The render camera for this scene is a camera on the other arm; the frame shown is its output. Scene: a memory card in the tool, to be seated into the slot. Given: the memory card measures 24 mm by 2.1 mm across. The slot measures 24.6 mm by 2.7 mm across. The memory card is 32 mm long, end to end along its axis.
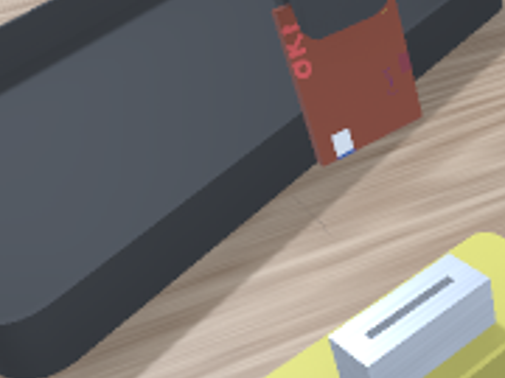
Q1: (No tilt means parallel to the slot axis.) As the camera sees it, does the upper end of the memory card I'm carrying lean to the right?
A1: No
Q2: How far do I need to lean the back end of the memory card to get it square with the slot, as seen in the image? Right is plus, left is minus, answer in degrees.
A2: 3°
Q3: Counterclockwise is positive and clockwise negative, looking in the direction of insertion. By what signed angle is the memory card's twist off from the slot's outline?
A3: -4°
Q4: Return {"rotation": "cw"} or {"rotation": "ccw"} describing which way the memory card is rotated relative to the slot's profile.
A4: {"rotation": "cw"}
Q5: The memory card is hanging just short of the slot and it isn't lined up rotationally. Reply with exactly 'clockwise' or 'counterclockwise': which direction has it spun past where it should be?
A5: clockwise
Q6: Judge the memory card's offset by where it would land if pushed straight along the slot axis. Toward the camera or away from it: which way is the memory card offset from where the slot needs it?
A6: Away
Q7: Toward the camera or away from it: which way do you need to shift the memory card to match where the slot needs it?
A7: Toward
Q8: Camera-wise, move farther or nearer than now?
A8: Nearer
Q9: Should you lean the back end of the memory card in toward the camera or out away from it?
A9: toward
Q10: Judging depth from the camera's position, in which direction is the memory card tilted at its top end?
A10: Away from the camera's position
